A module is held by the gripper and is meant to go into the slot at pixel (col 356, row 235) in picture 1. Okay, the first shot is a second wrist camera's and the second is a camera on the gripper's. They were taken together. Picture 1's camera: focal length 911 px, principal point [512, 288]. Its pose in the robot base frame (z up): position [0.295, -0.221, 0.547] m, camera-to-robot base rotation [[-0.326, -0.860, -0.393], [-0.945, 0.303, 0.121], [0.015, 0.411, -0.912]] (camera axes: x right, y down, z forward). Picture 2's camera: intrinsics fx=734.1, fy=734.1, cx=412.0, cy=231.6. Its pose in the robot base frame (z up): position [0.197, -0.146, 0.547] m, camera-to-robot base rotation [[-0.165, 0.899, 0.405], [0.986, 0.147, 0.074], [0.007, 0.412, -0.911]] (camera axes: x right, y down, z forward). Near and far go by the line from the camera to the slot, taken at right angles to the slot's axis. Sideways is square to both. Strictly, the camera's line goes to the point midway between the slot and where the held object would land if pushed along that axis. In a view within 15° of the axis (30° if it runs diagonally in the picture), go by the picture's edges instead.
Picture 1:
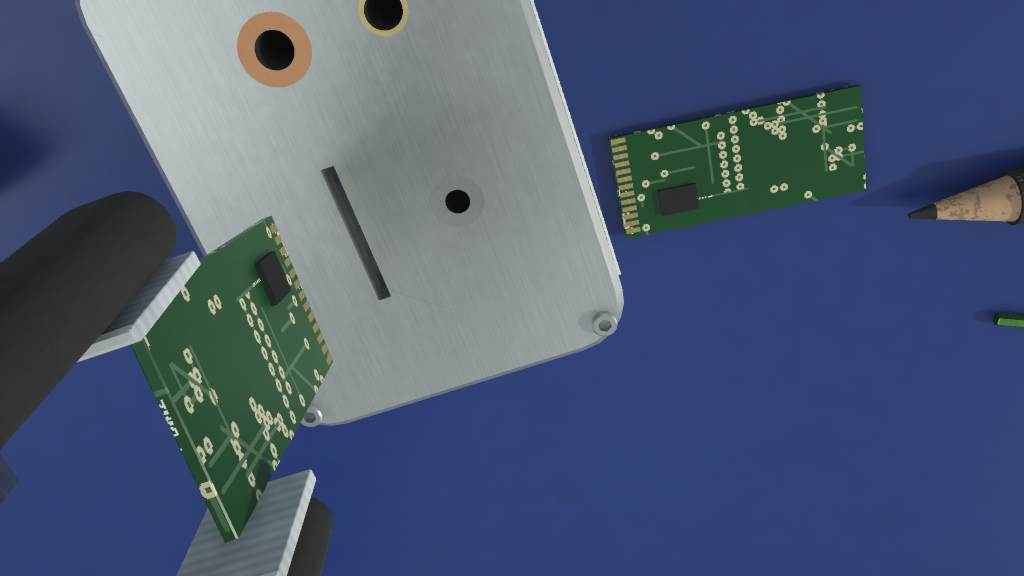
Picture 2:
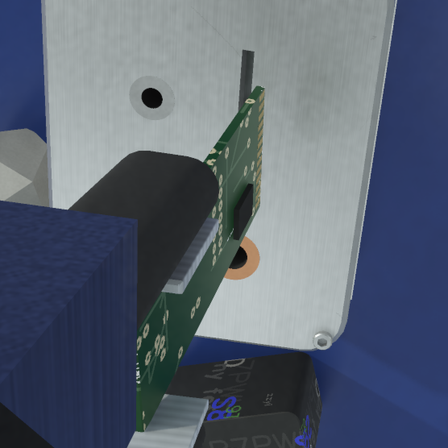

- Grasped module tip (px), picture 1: [298, 291]
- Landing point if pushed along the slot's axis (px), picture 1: [320, 245]
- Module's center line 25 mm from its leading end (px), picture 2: [219, 215]
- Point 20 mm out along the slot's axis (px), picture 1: [340, 277]
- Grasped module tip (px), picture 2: [258, 148]
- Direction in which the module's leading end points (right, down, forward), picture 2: [0.09, -0.55, 0.83]

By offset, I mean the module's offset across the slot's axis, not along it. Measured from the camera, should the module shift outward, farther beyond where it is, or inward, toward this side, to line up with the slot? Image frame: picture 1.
Inward

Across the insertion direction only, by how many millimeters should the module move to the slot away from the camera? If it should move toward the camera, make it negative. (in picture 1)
-4.8 mm
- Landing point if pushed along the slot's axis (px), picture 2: [275, 119]
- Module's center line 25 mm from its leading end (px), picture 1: [263, 332]
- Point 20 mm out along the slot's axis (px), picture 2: [223, 139]

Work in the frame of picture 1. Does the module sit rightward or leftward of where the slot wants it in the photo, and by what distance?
Leftward, 5.5 mm
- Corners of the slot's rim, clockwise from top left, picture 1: [320, 170], [333, 165], [391, 296], [378, 300]
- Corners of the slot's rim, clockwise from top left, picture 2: [242, 49], [254, 51], [245, 171], [233, 170]
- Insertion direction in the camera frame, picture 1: [-0.02, -0.41, 0.91]
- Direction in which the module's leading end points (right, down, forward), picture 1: [-0.03, -0.23, 0.97]
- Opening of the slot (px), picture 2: [243, 112]

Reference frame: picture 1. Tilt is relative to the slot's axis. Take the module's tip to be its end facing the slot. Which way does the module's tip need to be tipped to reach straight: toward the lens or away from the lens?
Toward the lens, by 10°.

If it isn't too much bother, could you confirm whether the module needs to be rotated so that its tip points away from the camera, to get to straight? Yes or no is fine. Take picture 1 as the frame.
No
